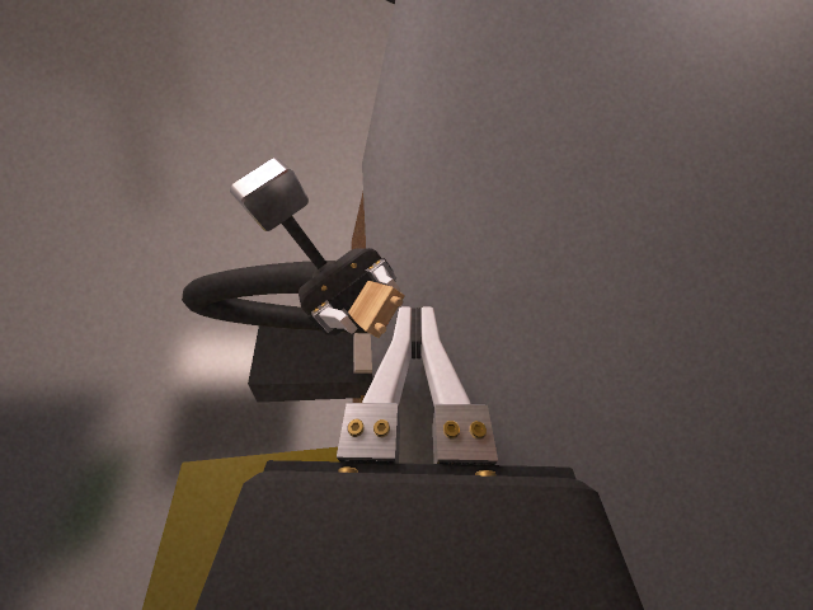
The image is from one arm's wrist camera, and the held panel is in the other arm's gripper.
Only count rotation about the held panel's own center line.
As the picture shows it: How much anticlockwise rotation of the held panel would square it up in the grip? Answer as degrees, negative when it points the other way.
-20.0
